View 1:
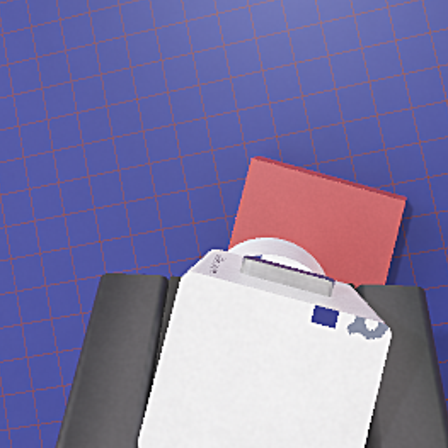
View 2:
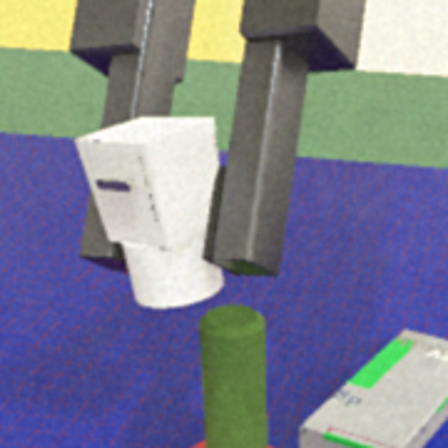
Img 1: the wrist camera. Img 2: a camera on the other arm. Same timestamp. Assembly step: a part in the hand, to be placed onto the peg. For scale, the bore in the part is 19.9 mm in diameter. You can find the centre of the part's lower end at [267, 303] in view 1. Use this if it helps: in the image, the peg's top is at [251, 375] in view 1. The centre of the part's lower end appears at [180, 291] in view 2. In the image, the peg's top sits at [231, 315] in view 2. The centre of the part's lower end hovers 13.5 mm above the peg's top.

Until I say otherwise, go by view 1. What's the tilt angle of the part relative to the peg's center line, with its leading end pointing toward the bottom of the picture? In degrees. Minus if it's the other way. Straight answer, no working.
0

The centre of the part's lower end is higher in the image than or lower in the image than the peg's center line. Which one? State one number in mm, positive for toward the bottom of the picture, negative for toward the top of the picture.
-16.9

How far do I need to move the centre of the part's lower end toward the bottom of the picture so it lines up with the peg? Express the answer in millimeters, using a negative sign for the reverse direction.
16.9

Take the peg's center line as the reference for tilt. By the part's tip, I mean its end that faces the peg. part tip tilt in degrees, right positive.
-10

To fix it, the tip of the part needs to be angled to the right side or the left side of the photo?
It needs to be angled to the right side.
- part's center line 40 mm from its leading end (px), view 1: [264, 385]
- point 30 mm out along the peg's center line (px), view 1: [212, 440]
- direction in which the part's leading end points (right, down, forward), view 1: [0.02, 0.08, 1.00]
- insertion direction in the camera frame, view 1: [0.19, 0.09, 0.98]
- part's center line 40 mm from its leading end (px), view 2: [145, 134]
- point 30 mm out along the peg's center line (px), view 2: [228, 212]
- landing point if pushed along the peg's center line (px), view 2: [183, 337]
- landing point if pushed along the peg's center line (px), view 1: [280, 286]
